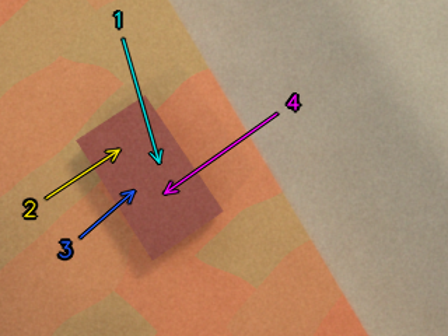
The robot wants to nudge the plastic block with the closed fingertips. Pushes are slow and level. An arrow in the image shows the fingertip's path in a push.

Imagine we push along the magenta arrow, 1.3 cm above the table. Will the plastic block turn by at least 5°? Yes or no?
Yes
